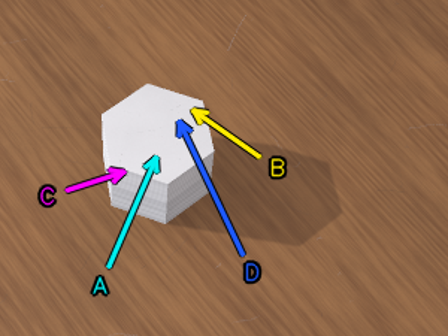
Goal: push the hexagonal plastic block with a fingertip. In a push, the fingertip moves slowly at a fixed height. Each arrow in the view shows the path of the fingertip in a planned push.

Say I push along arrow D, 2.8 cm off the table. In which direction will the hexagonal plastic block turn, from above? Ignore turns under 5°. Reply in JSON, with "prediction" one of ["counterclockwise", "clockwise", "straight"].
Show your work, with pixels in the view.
The push goes from [242, 254] to [179, 122].
In the view, it goes mostly up.
The center of mass is at [156, 154]. Projected to the push's height, it's at [156, 145].
The push's line passes right of the center of mass.
Pushing up, right of the center of mass, turns it counterclockwise.
Answer: {"prediction": "counterclockwise"}
